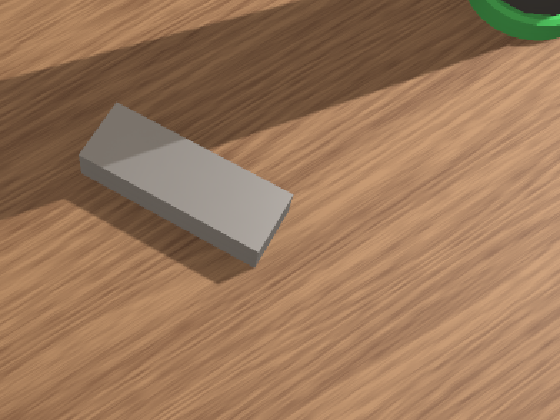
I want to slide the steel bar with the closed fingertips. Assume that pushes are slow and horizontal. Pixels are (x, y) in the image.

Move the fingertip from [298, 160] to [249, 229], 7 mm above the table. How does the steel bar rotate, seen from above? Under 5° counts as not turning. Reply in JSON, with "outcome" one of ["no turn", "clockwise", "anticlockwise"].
{"outcome": "clockwise"}
